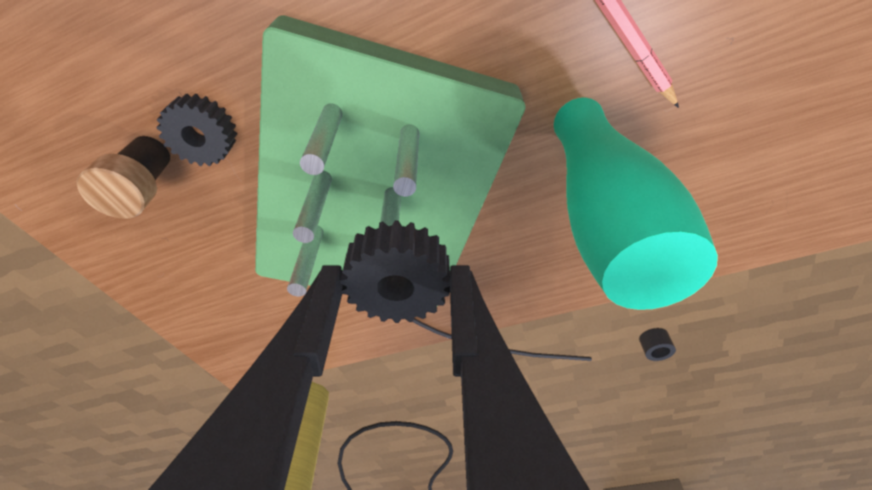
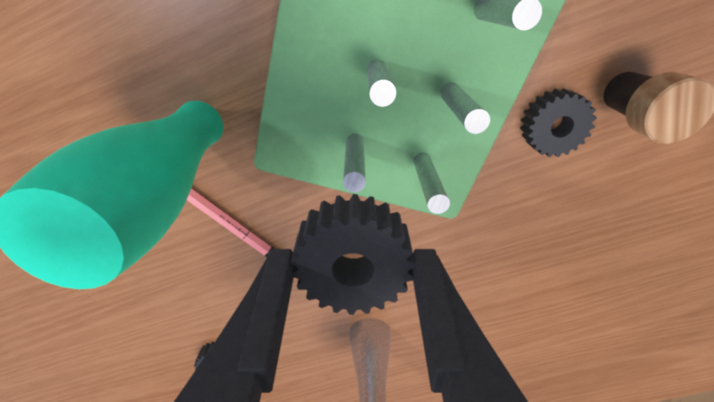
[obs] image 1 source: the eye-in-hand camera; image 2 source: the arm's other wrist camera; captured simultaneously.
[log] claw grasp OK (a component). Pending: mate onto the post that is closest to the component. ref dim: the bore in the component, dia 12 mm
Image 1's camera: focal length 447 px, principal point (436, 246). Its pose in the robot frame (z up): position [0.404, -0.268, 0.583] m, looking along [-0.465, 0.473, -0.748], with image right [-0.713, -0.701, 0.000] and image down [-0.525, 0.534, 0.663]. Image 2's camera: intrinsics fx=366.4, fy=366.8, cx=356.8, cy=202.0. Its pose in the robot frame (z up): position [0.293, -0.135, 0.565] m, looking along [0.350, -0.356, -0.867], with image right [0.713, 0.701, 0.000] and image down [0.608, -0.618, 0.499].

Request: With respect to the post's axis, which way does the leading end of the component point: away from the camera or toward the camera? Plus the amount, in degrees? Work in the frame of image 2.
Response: 0.0°
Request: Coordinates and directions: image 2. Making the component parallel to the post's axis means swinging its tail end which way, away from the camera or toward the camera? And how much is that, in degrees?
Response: 0.0°
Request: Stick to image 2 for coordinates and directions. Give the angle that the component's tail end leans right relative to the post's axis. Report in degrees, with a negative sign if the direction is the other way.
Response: -0.2
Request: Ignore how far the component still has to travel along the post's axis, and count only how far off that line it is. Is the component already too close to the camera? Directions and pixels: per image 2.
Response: Yes
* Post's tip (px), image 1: (404, 187)
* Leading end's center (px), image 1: (398, 260)
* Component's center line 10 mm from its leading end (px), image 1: (396, 281)
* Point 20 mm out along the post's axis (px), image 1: (401, 216)
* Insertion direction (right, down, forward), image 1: [0.00, -0.66, 0.75]
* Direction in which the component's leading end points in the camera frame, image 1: [0.00, -0.66, 0.75]
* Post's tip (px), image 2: (354, 182)
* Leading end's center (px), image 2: (353, 243)
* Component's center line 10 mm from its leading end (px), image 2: (353, 263)
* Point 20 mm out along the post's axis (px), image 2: (353, 206)
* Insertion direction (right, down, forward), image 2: [0.00, -0.50, 0.87]
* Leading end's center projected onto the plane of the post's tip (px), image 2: (354, 180)
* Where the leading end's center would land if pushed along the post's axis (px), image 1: (404, 188)
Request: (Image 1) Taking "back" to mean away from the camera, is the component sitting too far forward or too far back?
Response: too far back
